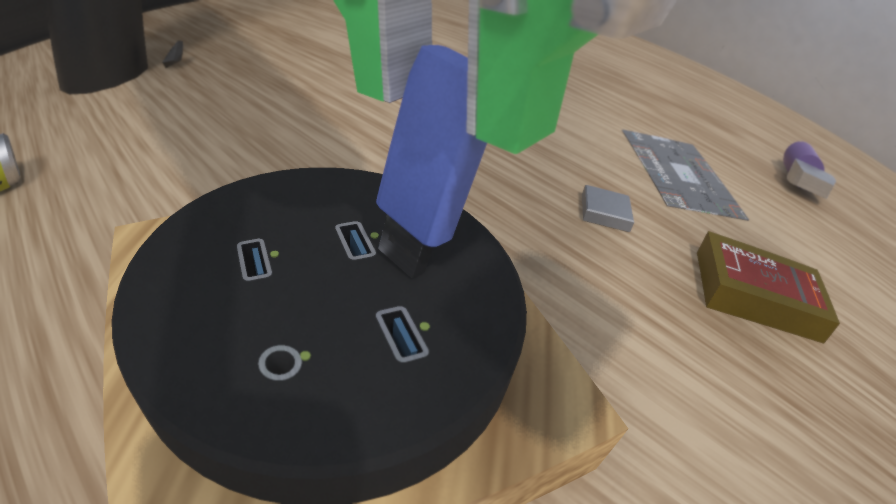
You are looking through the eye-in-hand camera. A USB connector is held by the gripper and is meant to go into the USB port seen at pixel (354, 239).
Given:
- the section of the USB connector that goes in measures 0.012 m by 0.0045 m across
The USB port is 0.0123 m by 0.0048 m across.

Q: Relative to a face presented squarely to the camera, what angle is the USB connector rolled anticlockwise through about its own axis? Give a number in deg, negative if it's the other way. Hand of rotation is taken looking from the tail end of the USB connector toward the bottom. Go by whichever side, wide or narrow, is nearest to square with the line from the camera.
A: -36
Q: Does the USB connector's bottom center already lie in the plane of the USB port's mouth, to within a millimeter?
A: Yes
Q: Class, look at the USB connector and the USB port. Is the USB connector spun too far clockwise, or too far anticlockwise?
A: anticlockwise
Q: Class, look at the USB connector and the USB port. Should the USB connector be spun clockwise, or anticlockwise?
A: clockwise
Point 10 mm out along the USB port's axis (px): (355, 206)
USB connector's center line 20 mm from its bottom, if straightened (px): (408, 189)
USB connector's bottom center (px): (401, 260)
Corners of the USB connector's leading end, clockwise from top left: (377, 248), (391, 243), (425, 272), (411, 279)
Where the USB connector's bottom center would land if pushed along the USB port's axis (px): (400, 263)
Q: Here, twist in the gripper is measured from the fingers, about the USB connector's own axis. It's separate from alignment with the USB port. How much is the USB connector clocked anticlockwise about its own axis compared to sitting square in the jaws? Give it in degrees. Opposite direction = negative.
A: 1
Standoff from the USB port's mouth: 1 mm
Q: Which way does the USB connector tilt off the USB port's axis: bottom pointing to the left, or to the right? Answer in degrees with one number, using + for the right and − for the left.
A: -9
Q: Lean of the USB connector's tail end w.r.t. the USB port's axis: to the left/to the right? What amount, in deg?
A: 9 degrees right
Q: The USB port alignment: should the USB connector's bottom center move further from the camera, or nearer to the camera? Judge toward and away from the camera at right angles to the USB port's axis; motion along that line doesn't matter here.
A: Further
